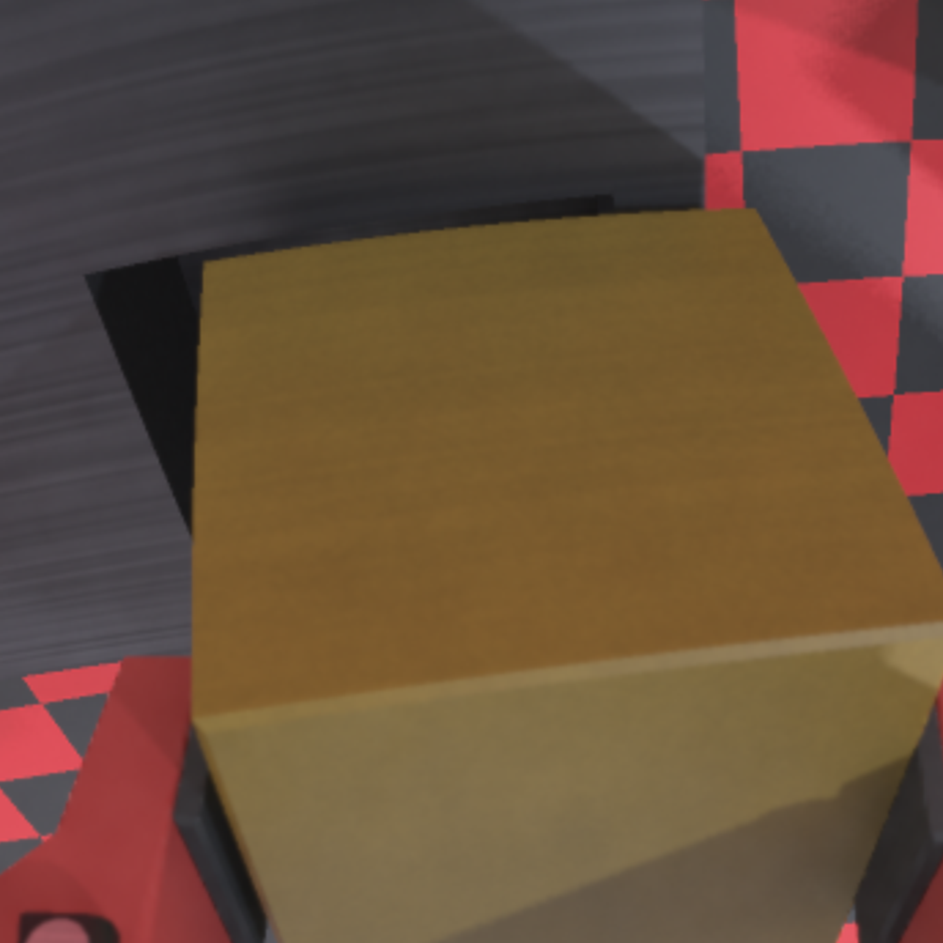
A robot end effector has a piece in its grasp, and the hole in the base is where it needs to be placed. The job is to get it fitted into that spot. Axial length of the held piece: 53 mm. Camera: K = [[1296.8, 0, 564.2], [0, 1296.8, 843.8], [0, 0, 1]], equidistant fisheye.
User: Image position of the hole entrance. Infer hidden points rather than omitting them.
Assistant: [386, 425]
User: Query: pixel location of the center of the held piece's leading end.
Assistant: [490, 428]
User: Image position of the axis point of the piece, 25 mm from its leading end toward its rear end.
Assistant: [529, 607]
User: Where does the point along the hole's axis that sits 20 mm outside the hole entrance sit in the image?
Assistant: [381, 560]
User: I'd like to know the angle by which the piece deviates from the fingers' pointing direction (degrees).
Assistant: 11
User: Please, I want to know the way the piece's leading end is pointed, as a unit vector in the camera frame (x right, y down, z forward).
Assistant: [-0.17, -0.84, 0.51]
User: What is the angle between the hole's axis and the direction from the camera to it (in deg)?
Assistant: 41
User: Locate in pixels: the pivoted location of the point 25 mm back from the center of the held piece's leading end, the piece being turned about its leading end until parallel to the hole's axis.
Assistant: [500, 611]
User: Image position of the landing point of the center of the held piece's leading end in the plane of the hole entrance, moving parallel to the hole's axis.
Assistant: [489, 397]
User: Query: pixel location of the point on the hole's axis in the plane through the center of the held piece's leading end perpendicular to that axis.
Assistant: [385, 456]
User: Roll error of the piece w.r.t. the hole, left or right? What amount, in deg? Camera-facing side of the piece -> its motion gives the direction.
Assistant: 5 degrees right
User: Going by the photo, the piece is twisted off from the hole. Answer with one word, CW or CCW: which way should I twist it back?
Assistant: CCW
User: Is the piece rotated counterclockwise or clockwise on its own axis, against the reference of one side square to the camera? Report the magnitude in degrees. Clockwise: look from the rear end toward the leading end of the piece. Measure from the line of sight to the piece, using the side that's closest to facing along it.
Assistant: 7 degrees clockwise
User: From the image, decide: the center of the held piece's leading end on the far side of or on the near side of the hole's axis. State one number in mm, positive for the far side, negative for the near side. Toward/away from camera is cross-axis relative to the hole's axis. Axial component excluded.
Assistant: -3.7
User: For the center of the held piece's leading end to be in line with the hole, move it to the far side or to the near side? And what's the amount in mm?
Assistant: 3.7 mm to the far side
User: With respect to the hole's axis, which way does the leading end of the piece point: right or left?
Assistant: Left
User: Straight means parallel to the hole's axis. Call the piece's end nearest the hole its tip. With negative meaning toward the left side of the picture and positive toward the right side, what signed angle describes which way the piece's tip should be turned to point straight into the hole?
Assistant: +6°
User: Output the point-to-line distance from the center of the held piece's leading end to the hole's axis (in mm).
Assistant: 11.5
